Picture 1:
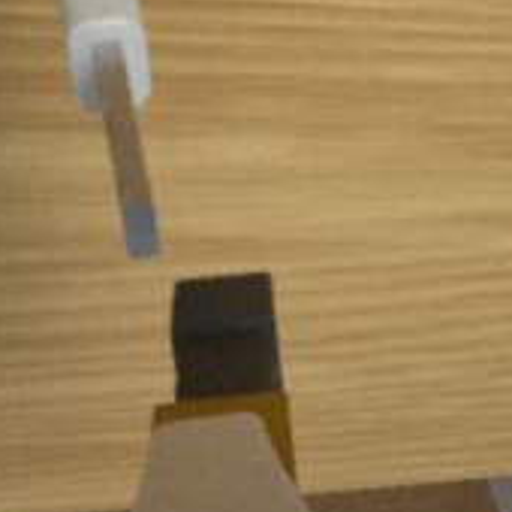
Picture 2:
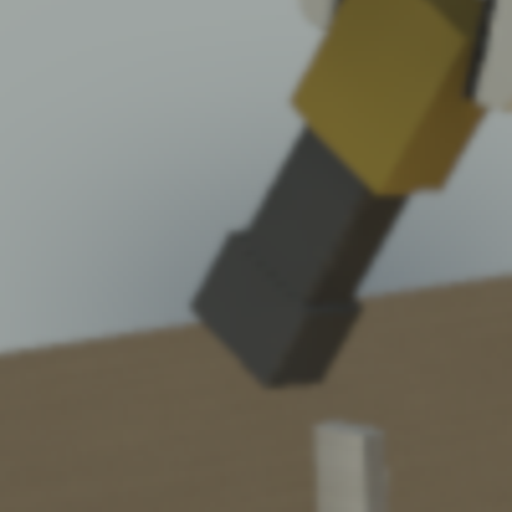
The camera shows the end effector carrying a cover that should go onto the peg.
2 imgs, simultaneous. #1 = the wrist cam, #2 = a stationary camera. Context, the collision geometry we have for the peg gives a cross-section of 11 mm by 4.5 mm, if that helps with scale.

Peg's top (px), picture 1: (141, 232)
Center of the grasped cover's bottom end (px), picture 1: (230, 341)
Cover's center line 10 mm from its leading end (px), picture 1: (230, 374)
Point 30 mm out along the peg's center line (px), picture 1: (178, 425)
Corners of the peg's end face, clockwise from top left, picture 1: (120, 209), (154, 203), (161, 254), (129, 260)
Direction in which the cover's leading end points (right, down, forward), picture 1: [-0.05, -0.49, 0.87]
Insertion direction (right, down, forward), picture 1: [-0.21, -0.87, 0.46]
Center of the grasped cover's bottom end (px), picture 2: (254, 346)
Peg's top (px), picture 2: (349, 428)
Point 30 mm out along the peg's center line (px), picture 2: (342, 230)
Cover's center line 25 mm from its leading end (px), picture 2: (328, 212)
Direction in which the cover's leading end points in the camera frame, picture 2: [-0.46, 0.71, 0.54]
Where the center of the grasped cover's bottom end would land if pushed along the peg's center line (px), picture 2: (258, 431)
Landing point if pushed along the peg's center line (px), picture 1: (213, 266)
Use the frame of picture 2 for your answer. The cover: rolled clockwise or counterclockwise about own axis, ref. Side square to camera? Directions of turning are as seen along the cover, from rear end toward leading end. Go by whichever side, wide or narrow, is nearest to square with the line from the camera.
Clockwise
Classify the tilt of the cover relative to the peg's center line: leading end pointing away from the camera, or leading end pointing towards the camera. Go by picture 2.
Away
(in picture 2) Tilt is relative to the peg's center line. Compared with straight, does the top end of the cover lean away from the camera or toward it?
toward
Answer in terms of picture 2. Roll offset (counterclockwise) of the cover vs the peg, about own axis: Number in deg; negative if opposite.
2
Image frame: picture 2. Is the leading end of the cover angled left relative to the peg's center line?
Yes
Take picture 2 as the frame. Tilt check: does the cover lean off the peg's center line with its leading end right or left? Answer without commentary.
Left
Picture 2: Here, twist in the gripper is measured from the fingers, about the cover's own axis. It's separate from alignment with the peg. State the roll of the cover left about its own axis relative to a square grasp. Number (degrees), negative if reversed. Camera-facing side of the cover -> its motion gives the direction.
-1
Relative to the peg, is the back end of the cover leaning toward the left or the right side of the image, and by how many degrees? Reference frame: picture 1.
Toward the left side, 6 degrees
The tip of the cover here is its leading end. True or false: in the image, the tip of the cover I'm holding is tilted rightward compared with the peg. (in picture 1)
True
